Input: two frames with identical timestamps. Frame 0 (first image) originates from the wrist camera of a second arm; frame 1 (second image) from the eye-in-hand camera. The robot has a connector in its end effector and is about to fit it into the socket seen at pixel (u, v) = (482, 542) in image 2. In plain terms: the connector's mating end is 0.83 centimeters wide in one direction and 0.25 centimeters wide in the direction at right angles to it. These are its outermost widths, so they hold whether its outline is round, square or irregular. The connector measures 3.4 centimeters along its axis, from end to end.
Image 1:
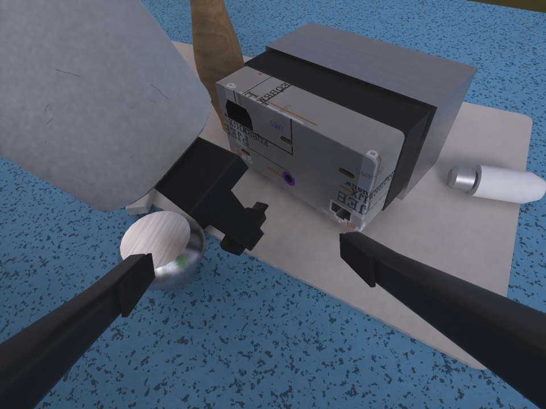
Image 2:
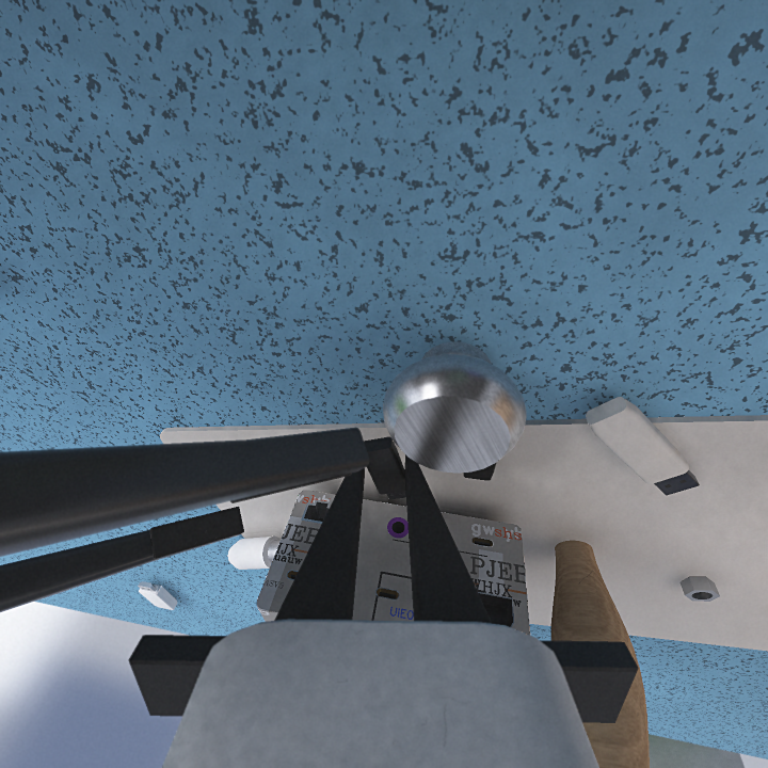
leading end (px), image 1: [262, 204]
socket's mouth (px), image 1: [245, 152]
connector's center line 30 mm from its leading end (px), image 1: [233, 243]
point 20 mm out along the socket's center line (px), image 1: [222, 168]
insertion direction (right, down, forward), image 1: [0.69, -0.59, 0.41]
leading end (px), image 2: [397, 496]
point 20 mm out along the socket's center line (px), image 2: [490, 519]
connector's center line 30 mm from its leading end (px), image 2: [379, 451]
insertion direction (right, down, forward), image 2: [-0.01, 0.75, 0.67]
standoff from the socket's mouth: 23.4 mm
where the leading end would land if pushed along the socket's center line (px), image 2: [396, 524]
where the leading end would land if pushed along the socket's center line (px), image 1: [290, 181]

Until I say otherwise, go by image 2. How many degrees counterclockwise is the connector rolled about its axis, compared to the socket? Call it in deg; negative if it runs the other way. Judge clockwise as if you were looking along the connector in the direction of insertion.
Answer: 10

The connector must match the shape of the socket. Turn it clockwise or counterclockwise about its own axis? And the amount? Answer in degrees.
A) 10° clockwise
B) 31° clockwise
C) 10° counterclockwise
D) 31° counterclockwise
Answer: A

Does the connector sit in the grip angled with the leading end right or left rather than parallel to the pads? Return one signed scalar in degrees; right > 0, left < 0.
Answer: 15

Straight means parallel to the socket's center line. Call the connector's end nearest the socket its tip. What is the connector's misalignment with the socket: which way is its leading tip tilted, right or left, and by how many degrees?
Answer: Right, 15 degrees

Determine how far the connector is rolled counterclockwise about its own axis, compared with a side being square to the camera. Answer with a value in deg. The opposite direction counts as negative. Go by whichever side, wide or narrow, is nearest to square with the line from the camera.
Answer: -19

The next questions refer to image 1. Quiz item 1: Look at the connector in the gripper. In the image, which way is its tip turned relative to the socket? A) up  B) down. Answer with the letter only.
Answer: A

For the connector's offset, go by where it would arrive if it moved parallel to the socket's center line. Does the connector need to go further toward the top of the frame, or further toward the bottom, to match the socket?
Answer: Further toward the top

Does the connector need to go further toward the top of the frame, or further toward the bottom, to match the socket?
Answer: Further toward the top

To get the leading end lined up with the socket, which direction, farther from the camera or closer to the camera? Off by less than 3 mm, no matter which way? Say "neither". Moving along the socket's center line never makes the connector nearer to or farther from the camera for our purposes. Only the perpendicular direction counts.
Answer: farther
